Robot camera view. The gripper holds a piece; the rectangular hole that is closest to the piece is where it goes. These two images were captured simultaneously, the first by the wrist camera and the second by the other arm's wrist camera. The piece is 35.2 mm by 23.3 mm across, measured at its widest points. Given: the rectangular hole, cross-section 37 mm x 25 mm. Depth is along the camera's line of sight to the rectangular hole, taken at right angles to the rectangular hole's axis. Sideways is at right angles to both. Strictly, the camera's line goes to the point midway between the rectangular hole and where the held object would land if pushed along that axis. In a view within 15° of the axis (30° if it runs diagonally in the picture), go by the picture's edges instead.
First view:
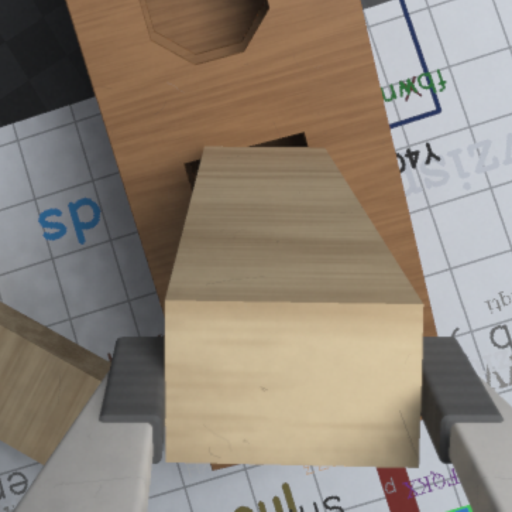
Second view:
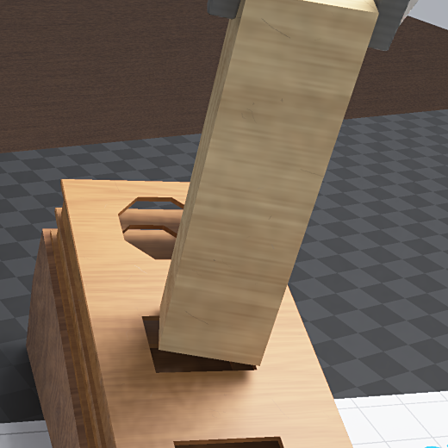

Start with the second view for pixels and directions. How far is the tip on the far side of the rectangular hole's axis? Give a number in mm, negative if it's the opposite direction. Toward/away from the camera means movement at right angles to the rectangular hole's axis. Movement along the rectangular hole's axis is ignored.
2.0
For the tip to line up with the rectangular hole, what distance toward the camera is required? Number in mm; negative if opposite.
2.0
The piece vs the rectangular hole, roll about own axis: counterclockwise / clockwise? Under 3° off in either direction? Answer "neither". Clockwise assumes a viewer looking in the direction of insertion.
clockwise
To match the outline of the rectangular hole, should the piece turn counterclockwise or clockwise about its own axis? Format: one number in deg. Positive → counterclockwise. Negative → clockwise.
15
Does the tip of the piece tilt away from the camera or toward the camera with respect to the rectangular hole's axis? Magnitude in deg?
toward, 7°
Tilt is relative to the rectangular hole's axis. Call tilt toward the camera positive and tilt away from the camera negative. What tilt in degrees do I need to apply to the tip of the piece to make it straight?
-7°
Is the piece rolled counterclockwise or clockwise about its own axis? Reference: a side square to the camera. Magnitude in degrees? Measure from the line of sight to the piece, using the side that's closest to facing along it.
counterclockwise, 12°
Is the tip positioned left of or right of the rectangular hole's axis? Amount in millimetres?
right, 2.2 mm
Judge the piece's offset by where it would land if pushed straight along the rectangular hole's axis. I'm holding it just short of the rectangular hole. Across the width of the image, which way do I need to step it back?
To the left.
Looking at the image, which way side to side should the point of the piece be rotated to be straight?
Left
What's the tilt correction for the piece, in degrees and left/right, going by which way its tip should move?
4° left
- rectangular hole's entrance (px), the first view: (254, 186)
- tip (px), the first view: (264, 186)
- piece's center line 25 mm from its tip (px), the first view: (267, 206)
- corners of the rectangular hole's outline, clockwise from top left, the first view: (183, 163), (304, 131), (324, 208), (205, 239)
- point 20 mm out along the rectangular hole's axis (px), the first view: (258, 211)
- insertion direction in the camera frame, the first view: [-0.01, -0.22, 0.97]
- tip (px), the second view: (208, 335)
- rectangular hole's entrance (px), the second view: (198, 342)
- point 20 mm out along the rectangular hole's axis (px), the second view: (213, 305)
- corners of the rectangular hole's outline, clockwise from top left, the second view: (141, 316), (238, 314), (257, 370), (155, 372)
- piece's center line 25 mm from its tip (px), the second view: (224, 280)
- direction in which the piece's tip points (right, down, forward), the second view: [-0.15, 0.81, 0.57]
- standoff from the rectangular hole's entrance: 3.5 mm
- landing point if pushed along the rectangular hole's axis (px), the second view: (206, 341)
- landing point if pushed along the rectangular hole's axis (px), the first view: (263, 182)
